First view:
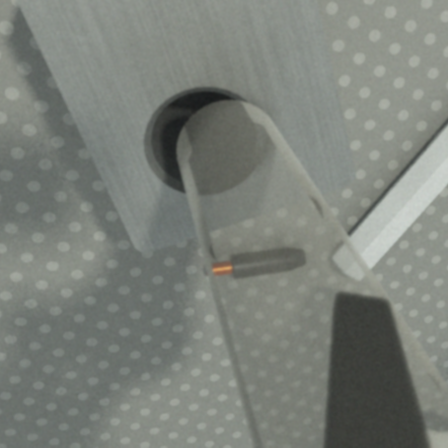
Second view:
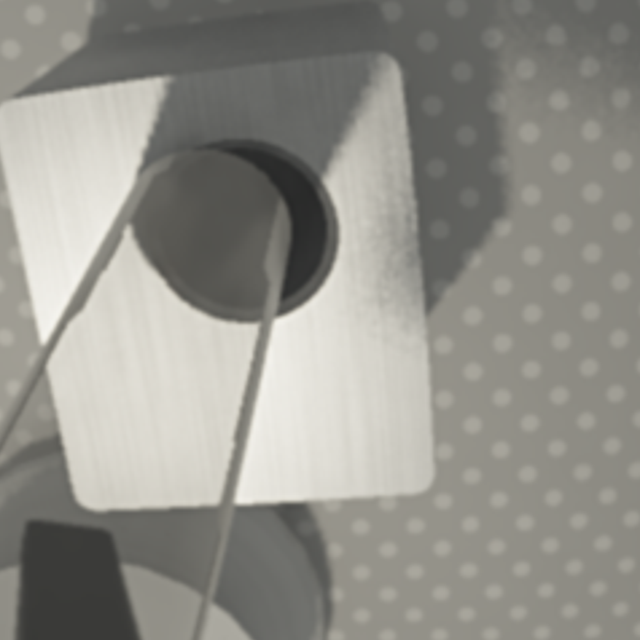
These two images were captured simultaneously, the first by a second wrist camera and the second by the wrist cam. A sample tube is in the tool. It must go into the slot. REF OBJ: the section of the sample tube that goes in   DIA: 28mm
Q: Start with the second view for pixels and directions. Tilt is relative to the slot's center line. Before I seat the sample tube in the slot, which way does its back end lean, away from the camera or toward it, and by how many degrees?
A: Away from the camera, by 6 degrees.
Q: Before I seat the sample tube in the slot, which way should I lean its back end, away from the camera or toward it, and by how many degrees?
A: Toward the camera, by 6 degrees.
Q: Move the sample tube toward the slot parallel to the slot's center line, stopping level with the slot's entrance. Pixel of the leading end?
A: (208, 222)
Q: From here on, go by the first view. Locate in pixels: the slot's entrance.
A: (205, 143)
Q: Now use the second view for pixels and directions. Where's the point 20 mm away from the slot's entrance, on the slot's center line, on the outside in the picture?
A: (230, 275)
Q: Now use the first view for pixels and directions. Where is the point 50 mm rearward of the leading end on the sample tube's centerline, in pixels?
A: (266, 233)
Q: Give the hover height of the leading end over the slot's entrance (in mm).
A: 2.3 mm
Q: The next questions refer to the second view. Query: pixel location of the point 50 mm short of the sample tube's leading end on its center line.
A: (148, 382)
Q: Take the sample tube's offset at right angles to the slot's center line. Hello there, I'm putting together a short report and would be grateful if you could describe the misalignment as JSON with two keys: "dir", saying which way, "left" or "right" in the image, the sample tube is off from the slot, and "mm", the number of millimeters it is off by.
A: {"dir": "left", "mm": 6.0}
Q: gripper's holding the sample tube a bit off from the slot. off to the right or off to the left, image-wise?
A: to the left
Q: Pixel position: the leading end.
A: (206, 226)
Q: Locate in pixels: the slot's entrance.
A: (242, 233)
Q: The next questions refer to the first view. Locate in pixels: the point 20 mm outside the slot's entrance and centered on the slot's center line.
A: (215, 178)
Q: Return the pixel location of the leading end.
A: (228, 148)
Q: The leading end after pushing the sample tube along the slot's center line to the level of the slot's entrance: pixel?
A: (227, 145)
